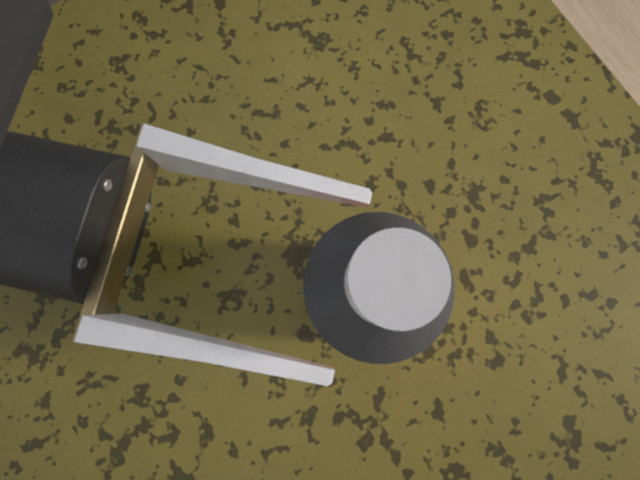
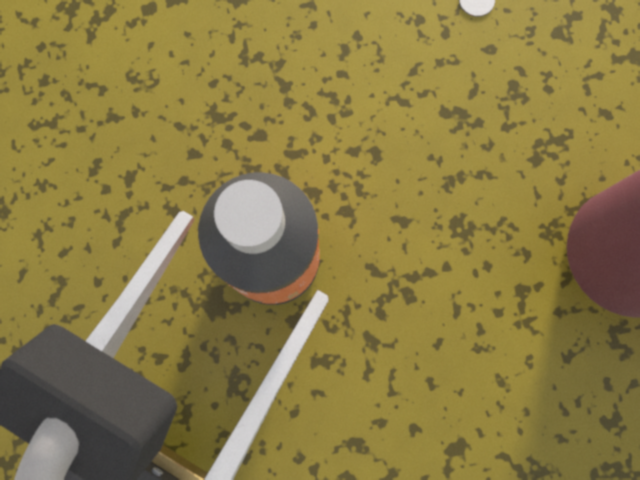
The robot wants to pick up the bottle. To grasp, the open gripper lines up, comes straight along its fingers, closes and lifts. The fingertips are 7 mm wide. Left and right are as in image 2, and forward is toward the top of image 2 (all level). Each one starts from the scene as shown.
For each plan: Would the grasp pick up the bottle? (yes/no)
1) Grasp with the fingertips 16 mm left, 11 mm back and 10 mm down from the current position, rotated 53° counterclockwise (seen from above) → no
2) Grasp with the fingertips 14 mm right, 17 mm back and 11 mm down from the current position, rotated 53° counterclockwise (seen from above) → no
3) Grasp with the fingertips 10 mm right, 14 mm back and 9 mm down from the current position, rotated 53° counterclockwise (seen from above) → no
